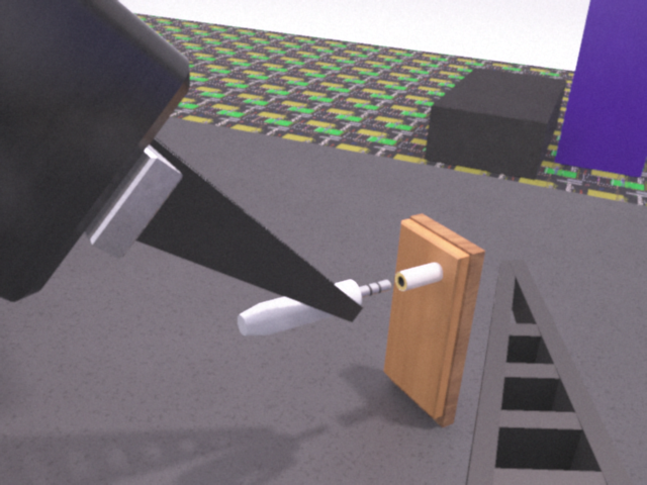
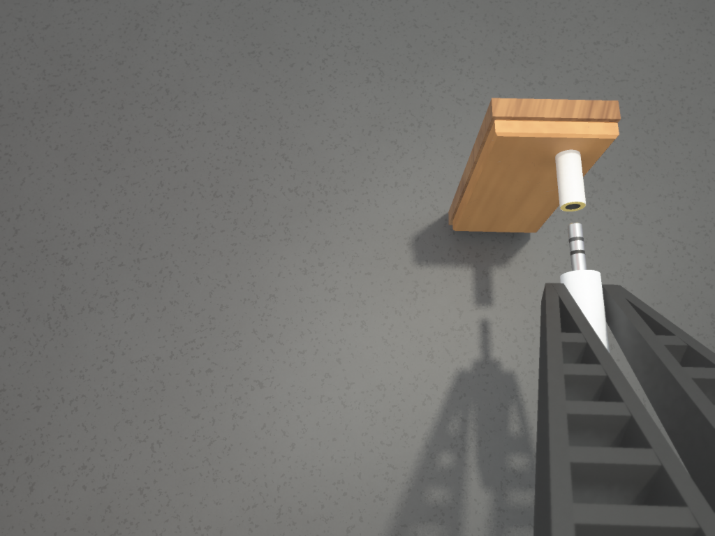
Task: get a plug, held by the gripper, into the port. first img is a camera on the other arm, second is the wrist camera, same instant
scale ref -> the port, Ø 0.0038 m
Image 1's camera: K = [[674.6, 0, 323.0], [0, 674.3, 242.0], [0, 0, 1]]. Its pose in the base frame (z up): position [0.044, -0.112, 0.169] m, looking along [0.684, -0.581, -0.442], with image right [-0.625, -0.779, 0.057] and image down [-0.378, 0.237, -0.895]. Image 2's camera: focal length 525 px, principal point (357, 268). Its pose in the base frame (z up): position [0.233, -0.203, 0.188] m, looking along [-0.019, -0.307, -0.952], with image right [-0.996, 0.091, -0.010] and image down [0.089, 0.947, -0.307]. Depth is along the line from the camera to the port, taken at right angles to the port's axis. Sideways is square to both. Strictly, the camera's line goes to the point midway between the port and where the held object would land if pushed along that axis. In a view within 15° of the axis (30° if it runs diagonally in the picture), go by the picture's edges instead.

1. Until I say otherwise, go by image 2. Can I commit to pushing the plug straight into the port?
Yes. It's lined up and straight, so guide it straight in.
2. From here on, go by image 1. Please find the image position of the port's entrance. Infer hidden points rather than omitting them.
(401, 281)
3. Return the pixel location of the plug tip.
(388, 284)
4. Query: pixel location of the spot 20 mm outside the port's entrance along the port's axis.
(350, 295)
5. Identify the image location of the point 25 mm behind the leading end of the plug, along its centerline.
(322, 303)
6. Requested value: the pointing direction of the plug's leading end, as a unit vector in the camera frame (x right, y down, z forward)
[0.85, -0.19, 0.49]
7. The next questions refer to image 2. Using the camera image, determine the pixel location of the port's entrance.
(572, 206)
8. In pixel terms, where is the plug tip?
(574, 224)
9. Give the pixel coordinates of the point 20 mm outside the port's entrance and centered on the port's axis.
(580, 279)
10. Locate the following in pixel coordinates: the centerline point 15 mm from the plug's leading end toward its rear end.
(580, 279)
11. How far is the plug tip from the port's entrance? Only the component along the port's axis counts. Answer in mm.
4.9 mm
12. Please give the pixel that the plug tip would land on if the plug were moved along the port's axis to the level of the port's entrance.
(572, 206)
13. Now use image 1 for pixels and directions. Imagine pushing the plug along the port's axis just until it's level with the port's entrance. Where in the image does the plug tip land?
(401, 281)
